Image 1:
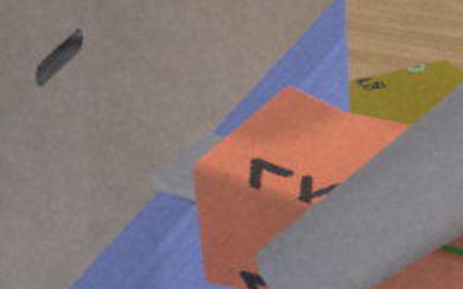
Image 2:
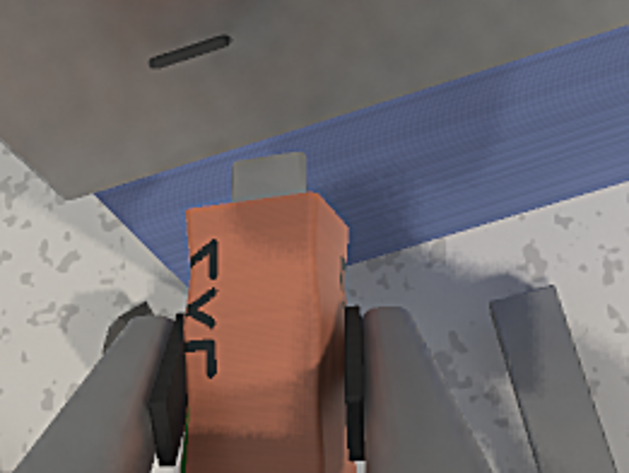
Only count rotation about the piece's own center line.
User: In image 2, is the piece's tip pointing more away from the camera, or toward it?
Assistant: away
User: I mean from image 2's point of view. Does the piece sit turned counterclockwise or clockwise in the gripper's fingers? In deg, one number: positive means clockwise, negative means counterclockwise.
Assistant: -14
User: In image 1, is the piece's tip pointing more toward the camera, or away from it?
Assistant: away
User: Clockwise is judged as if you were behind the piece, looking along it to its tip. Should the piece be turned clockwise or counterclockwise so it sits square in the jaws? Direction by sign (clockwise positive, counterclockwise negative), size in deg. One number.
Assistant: 14
